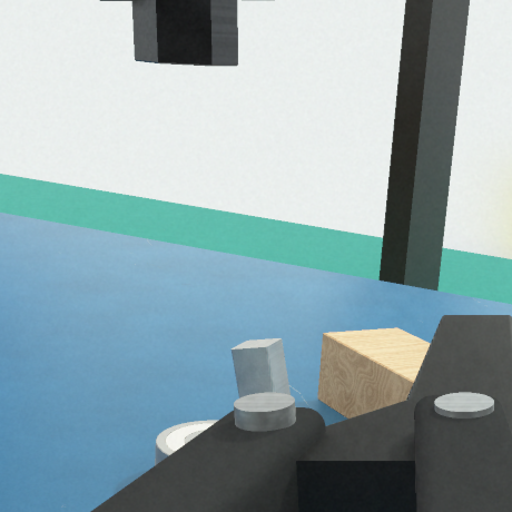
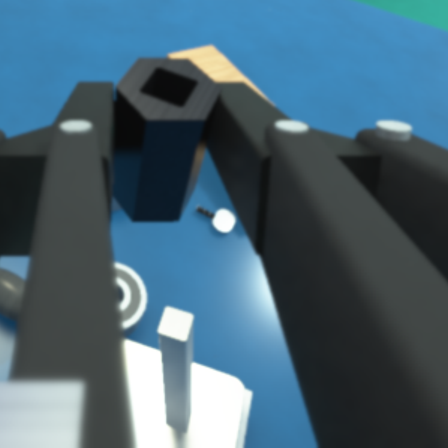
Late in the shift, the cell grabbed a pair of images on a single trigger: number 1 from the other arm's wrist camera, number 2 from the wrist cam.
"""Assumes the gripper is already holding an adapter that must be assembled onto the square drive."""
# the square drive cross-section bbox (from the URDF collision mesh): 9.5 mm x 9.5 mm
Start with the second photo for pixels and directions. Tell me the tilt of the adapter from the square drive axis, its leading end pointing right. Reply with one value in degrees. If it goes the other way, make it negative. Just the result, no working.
-9
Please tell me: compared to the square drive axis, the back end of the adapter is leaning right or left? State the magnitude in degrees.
Right, 9°
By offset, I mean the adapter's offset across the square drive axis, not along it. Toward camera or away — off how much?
2.5 mm toward the camera.
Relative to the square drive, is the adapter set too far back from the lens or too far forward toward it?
Too far forward toward the lens, 2.5 mm.
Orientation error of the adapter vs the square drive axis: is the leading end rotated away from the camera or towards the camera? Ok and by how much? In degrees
Away, 6°
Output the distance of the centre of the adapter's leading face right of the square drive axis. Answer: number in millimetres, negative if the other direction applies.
-5.0
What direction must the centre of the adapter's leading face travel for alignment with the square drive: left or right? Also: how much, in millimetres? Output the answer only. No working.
Right, 5.0 mm
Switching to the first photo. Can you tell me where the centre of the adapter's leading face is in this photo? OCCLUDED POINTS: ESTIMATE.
(187, 63)
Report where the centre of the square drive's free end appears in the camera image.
(256, 343)
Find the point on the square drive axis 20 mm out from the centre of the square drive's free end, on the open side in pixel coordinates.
(243, 261)
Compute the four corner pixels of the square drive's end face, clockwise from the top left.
(230, 349), (246, 340), (282, 337), (267, 346)
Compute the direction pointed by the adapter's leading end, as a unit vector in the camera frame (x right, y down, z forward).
[-0.06, 0.96, 0.28]
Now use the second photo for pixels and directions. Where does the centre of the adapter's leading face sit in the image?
(151, 190)
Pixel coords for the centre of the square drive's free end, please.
(175, 323)
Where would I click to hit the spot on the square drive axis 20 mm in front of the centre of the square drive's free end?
(174, 287)
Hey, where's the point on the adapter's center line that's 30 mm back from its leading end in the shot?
(166, 103)
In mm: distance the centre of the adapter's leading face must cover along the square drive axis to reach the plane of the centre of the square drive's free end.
66.1 mm
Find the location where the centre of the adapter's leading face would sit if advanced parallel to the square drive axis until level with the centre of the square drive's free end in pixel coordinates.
(160, 330)
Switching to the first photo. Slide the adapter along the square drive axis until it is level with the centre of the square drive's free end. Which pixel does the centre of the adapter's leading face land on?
(234, 348)
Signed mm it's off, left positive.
5.2 mm
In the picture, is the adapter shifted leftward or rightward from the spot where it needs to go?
It's shifted leftward.
